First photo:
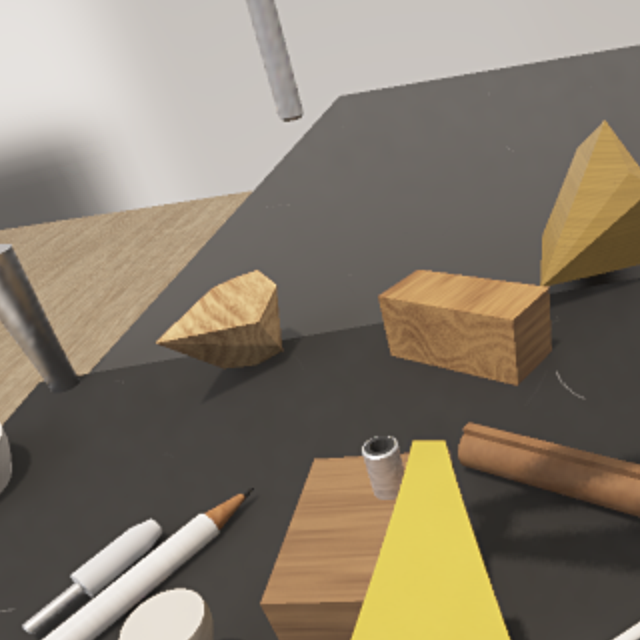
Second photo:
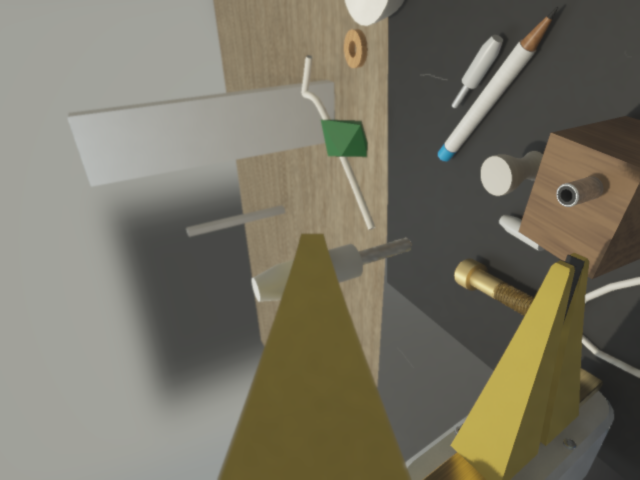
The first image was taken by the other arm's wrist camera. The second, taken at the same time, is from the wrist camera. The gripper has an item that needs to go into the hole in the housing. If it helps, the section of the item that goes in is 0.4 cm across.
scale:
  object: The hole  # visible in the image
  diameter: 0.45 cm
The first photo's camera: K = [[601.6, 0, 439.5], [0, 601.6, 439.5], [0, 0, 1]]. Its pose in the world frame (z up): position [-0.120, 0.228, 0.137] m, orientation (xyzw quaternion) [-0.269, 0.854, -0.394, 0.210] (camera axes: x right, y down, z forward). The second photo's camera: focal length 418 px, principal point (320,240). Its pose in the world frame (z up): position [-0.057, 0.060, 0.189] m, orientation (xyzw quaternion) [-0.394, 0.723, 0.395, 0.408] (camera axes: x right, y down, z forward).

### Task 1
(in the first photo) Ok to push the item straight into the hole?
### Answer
Yes. It's lined up and straight, so push it straight in.
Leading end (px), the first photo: (292,119)
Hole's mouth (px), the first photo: (379,445)
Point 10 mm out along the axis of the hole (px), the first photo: (369,409)
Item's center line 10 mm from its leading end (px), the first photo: (272,44)
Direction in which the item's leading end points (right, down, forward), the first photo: [0.15, 0.78, 0.60]
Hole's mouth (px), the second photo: (566,195)
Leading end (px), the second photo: (408,243)
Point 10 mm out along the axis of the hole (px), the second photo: (546,201)
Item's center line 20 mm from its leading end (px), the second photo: (347,262)
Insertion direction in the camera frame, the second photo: [0.90, -0.25, 0.36]
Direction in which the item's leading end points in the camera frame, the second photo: [0.90, -0.25, 0.35]
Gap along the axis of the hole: 65.9 mm
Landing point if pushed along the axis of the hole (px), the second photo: (566,195)
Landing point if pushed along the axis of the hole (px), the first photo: (379,445)
